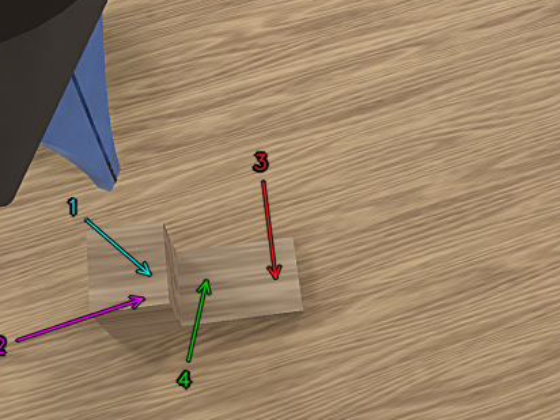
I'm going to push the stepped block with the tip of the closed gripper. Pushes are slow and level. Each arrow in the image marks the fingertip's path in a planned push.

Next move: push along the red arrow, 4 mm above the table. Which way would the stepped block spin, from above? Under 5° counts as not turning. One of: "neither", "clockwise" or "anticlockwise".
clockwise

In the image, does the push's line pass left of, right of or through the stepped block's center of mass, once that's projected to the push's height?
Right of it

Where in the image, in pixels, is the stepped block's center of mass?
[160, 282]

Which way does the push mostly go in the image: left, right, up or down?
down

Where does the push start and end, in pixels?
From [263, 181] to [275, 277]
